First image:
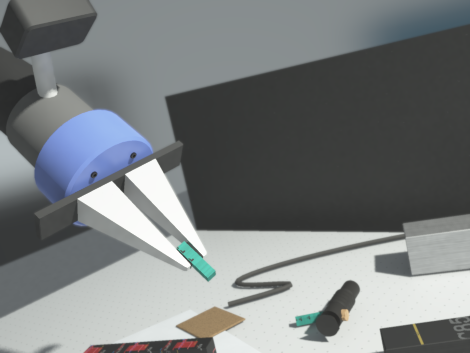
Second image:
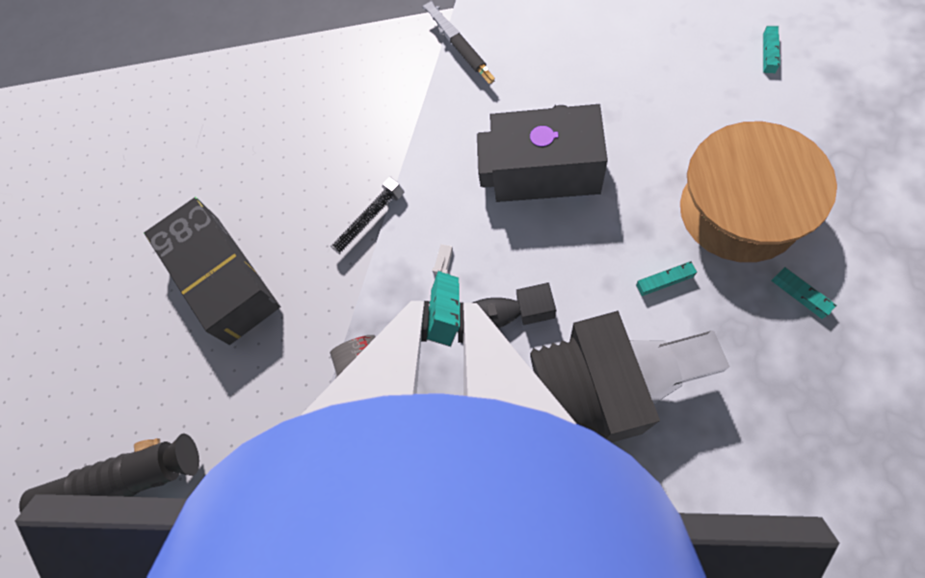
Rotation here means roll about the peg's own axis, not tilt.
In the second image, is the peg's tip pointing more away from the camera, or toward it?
Away
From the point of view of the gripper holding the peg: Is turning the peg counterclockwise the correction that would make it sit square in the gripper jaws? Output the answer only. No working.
Yes
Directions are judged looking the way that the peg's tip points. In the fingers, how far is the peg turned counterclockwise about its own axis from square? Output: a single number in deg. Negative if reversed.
-17
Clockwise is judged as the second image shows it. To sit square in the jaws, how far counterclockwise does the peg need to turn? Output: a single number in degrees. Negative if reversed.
17
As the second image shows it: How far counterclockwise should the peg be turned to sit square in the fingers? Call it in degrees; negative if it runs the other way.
17
